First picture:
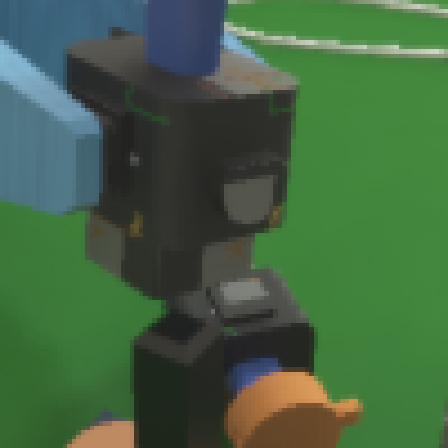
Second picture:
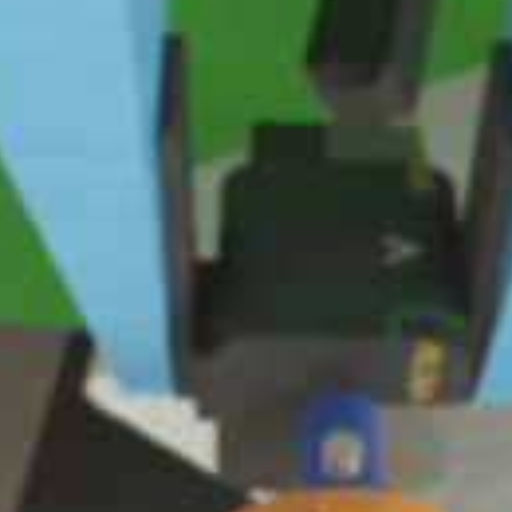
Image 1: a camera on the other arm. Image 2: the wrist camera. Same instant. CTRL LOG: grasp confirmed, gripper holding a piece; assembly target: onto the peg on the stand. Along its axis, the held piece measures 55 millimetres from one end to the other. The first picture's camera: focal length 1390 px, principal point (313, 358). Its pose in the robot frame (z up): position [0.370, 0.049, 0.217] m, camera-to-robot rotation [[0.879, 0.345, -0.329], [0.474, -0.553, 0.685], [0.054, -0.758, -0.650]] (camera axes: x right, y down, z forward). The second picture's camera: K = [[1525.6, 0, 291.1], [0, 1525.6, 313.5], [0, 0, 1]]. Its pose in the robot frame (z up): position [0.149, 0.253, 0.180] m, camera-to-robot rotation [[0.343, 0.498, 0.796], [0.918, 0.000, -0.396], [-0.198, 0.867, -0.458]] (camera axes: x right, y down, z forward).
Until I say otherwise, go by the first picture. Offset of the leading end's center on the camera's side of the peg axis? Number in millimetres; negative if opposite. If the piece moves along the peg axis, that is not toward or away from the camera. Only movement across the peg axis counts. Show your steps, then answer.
The first picture: leading end at (167, 266), peg at (177, 326)
The second picture: leading end at (333, 178), peg at (355, 106)
Let g be the gap along the axis, d the offset away from the first picture's camera, and s the offset to the right in the first picture
s ≈ -1.4 mm
In the first picture it looks 9.1 mm out along the axis: 0.77 g + 0.63 d = 9.1
In the second picture it looks 8.1 mm out along the axis: 0.82 g - 0.5 d + 0.3 s = 8.1
Solving: g = 11.0 mm, d = 1.0 mm
So: -1.0

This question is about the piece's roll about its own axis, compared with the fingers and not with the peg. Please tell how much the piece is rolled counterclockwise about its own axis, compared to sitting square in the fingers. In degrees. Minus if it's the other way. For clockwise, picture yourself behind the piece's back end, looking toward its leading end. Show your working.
Across its leading end, its midline runs from (116, 278) to (216, 254)
Square in the fingers, that would run from (116, 278) to (216, 254)
So it's rolled about 0°
So: 0

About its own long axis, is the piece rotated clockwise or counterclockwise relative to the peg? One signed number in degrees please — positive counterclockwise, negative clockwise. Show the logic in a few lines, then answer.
Across its leading end, its midline runs from (116, 278) to (216, 254)
Matched to the peg, that would run from (133, 286) to (200, 247)
So it's rolled about 21° clockwise
So: -21

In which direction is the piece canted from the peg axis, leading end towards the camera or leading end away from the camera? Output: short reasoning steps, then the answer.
If it were straight, the piece would be seen about 53° from end-on
It's seen about 66° from end-on
Its back end leans 66 - 53 = 13° away from the camera, so its leading end points towards the camera
So: Towards

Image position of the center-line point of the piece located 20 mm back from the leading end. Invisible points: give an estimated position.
(176, 140)

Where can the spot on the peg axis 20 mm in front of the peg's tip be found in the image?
(176, 221)

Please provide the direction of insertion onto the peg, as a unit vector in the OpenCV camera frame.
[-0.05, 0.76, 0.65]

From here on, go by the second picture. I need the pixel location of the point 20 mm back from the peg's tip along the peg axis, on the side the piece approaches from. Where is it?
(322, 255)

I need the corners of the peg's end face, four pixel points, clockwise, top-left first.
(319, 90), (374, 86), (391, 122), (337, 125)

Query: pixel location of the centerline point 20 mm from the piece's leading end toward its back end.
(335, 327)

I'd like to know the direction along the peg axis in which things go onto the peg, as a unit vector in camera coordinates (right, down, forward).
[0.20, -0.87, 0.46]

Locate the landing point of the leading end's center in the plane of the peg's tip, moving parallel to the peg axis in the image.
(351, 97)

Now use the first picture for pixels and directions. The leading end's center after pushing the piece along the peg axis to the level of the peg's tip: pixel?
(168, 323)

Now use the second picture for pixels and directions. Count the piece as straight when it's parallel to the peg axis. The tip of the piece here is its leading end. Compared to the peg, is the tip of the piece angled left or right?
Left.
